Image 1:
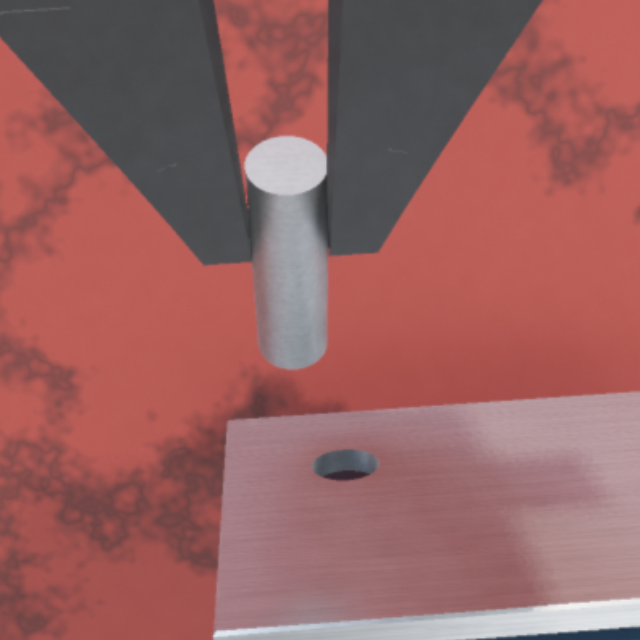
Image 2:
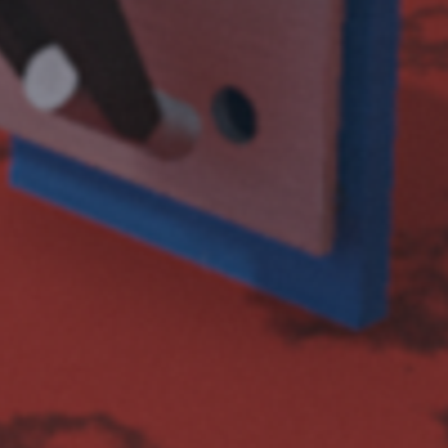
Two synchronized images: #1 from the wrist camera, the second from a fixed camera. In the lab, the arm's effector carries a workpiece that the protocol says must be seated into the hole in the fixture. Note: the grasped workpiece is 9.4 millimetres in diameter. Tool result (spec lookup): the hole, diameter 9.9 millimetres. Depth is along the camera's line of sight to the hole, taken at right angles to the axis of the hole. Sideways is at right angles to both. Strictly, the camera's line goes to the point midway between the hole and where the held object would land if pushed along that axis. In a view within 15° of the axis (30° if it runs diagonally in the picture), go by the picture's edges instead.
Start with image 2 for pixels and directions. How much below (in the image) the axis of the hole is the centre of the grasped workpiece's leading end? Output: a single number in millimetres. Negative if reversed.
-1.2

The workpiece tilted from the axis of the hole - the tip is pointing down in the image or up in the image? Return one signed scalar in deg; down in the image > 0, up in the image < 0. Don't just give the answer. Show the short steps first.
Tip at [175, 132]
30 mm back along its center line: [61, 82]
If it were straight, that would be at [42, 189]
The difference has a component of 90.0 px up in the image
At about 6.81 px/mm, that's 90.0 / 6.81 = 13.2 mm
Its tail end leans asin(13.2 / 30) = 26° that way, so its tip points down in the image
So: 26

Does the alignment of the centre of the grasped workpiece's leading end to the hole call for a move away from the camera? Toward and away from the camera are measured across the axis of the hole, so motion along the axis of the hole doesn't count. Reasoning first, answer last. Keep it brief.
Image 2: tip at [175, 132], hole at [234, 115]
Image 1: tip at [292, 341], hole at [345, 464]
Let g be the gap along the axis, d the offset away from image 2's camera, and s the offset downward in image 2
s ≈ -1.2 mm
In image 2 it looks 9.4 mm out along the axis: 0.7 g + 0.71 d = 9.4
In image 1 it looks -6.3 mm across the axis (right is positive): 0.8 d - 0.6 s = -6.3
Solving: g = 22.3 mm, d = -8.8 mm
So: yes

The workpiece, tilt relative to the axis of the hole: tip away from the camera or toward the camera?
away
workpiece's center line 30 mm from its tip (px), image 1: [287, 182]
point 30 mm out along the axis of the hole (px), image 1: [335, 270]
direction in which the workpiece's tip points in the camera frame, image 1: [-0.02, 0.60, 0.80]
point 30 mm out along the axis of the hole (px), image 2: [109, 169]
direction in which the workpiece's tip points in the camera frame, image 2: [0.63, 0.34, 0.69]
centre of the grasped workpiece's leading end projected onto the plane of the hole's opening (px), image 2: [267, 93]
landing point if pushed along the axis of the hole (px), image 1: [302, 486]

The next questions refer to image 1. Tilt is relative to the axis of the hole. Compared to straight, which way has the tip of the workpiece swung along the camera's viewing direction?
Away from the camera
